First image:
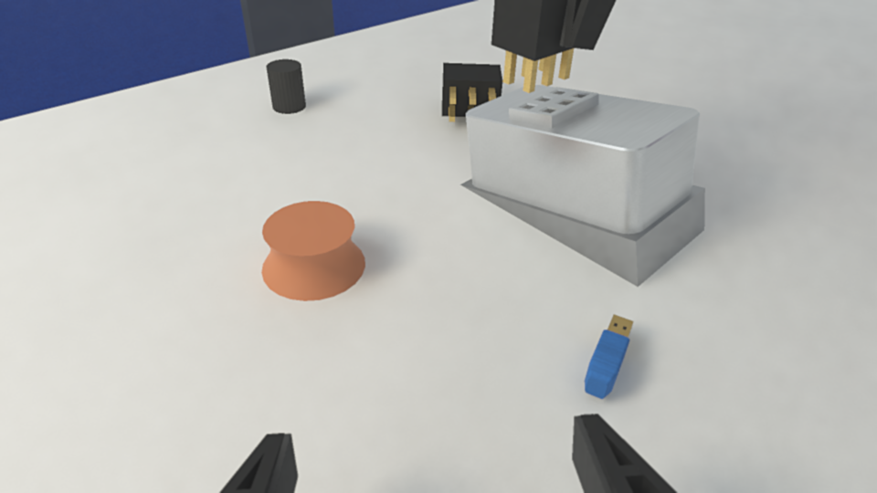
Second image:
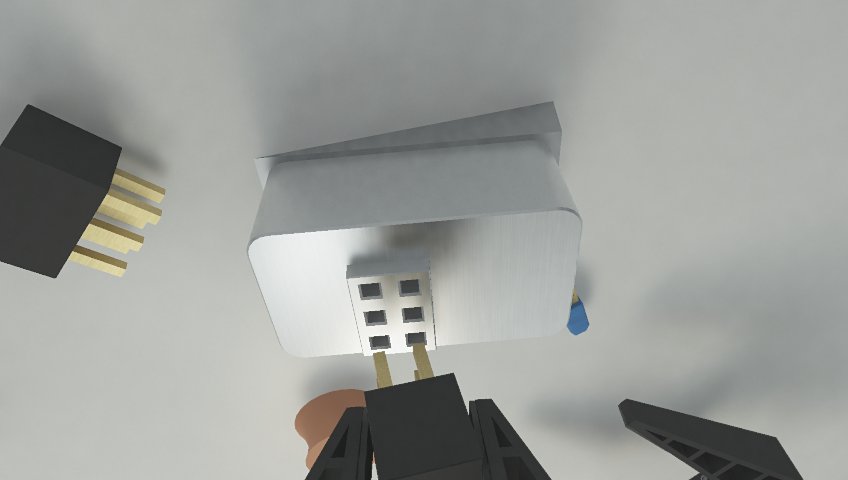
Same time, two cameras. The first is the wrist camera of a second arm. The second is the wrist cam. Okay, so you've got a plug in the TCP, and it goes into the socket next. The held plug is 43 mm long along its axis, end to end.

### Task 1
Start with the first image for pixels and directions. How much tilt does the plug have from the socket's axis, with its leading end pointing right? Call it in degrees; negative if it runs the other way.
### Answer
-9

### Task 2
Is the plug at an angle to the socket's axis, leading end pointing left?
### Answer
yes

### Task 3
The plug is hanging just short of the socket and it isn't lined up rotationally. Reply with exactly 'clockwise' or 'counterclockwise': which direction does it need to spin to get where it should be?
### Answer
counterclockwise

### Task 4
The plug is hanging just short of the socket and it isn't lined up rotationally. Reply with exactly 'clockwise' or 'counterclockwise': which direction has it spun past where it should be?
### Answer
clockwise

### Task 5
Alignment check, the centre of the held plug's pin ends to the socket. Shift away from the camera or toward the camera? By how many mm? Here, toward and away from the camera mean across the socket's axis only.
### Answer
away, 10.9 mm

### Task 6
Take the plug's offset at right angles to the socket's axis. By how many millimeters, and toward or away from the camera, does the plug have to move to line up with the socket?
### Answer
10.9 mm away from the camera.

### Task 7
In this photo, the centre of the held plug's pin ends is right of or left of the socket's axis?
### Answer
left

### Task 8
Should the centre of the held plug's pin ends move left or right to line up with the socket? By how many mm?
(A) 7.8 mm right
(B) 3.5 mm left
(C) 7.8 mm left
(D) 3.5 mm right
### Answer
A

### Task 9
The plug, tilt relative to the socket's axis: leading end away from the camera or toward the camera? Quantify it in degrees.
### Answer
away, 6 degrees

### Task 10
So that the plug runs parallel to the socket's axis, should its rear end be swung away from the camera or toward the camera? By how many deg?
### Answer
away, 6 degrees
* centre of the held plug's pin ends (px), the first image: [536, 80]
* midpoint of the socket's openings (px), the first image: [554, 100]
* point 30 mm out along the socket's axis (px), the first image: [552, 35]
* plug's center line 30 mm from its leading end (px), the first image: [545, 12]
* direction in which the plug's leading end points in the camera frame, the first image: [-0.02, 0.80, 0.61]
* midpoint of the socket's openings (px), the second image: [394, 316]
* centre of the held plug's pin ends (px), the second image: [401, 376]
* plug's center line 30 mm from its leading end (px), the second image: [423, 463]
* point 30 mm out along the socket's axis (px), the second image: [395, 397]
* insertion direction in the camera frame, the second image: [-0.05, -0.64, 0.77]
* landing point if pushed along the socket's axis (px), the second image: [400, 343]
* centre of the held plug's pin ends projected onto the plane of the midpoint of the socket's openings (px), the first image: [537, 108]
